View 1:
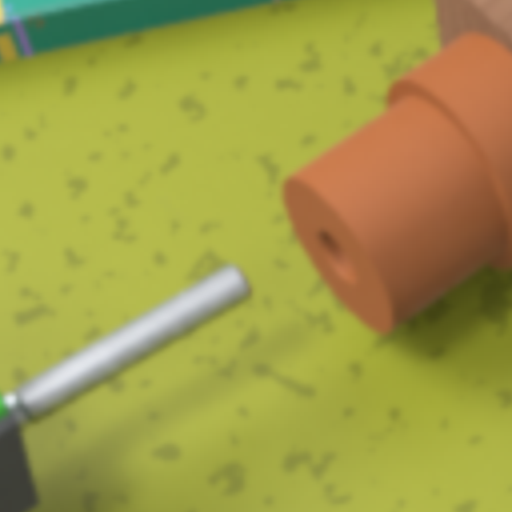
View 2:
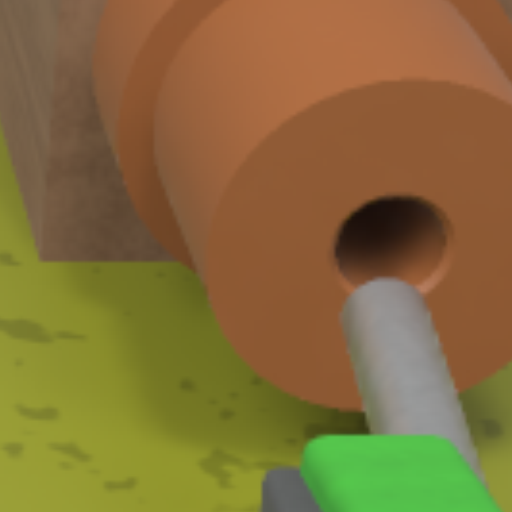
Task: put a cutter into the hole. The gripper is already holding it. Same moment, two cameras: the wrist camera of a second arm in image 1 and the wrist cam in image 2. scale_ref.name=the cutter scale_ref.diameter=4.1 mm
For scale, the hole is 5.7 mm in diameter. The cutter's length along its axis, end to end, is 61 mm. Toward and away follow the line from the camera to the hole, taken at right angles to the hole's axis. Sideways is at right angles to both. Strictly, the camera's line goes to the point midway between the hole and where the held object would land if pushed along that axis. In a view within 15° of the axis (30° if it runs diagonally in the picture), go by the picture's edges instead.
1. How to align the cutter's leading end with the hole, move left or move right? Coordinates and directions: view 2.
Right

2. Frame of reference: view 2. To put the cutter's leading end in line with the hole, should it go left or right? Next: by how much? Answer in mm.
Right, 1.8 mm

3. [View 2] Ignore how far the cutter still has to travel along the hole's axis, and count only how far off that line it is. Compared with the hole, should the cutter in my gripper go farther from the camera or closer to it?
It should go farther from the camera.

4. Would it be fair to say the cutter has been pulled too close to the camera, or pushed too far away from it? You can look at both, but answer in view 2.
pulled

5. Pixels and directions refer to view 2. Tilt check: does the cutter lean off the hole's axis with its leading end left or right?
Right

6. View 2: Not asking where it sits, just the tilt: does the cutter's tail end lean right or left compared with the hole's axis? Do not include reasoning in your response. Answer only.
Left
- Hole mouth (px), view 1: (337, 256)
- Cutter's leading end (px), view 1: (243, 279)
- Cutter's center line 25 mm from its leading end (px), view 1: (40, 397)
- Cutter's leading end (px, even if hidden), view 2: (383, 312)
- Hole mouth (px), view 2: (392, 250)
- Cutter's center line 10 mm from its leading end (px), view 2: (415, 418)
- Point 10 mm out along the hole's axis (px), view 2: (443, 343)
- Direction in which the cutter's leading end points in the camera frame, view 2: [0.10, -0.44, 0.89]
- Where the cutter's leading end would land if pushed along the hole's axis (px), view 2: (335, 220)
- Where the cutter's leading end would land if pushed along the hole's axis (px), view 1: (317, 229)
